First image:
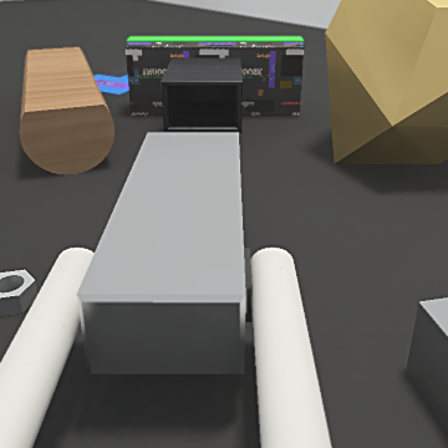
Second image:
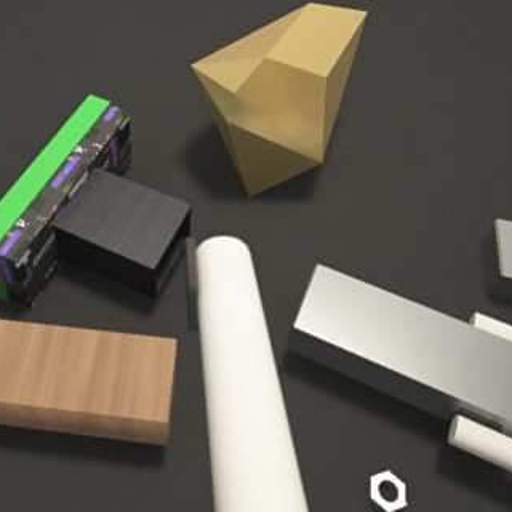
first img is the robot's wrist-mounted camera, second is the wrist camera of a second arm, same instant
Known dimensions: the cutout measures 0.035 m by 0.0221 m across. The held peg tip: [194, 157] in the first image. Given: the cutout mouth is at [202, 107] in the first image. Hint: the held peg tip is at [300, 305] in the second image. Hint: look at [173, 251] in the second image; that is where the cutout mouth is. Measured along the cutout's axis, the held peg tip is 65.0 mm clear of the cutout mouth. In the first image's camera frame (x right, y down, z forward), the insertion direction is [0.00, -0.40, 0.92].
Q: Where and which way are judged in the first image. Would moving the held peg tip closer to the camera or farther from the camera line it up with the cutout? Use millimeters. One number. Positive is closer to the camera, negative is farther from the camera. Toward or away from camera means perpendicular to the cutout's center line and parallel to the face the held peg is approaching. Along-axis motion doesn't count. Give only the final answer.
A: -0.1
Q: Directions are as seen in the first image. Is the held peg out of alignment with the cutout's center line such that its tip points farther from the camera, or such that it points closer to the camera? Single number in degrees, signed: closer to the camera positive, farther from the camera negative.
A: 0
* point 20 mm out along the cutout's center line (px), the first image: [200, 120]
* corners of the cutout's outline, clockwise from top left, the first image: [166, 86], [236, 86], [236, 128], [169, 128]
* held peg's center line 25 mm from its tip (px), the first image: [189, 185]
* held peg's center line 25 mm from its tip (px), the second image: [354, 327]
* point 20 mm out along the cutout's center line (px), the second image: [210, 267]
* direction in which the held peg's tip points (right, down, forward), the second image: [-0.89, -0.32, 0.32]
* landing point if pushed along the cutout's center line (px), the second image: [173, 251]
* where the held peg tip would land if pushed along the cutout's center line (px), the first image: [202, 107]
